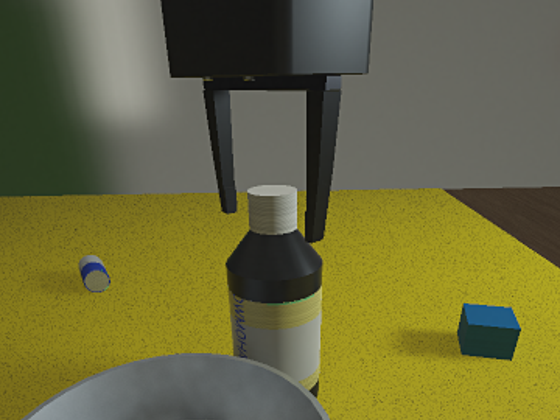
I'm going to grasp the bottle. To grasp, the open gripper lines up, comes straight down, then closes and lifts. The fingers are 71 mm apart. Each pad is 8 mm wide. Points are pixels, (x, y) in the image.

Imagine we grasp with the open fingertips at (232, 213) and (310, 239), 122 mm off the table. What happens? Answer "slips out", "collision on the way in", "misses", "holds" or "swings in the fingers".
holds
